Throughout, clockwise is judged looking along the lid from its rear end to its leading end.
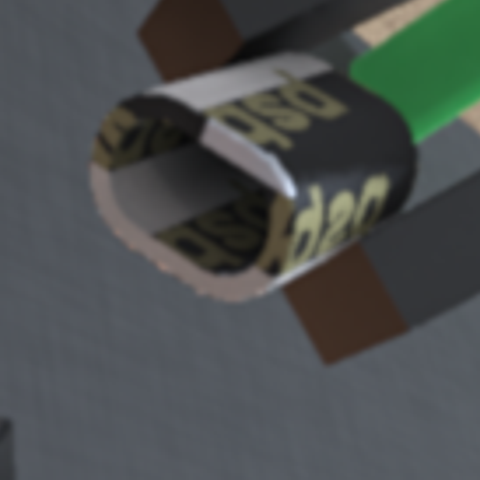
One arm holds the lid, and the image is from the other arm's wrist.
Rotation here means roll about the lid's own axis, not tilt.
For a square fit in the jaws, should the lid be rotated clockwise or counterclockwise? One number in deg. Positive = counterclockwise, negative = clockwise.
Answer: 32

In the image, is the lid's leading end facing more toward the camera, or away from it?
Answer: toward
